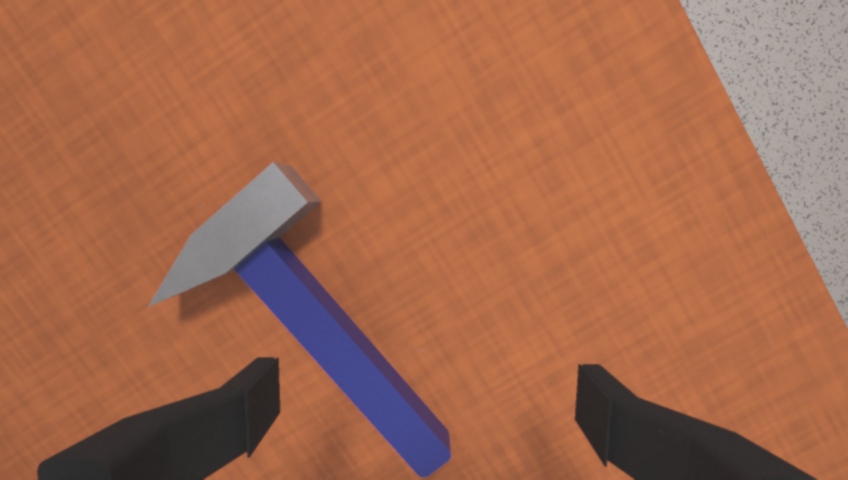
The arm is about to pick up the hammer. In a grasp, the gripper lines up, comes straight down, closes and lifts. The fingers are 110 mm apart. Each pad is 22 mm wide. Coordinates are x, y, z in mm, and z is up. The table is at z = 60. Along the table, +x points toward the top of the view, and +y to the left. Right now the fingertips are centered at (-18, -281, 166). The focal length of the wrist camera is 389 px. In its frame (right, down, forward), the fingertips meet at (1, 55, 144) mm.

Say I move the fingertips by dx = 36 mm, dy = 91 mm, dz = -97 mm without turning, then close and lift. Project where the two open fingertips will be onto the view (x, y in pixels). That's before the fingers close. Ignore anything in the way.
(190, 250) and (369, 253)

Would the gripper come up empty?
Yes
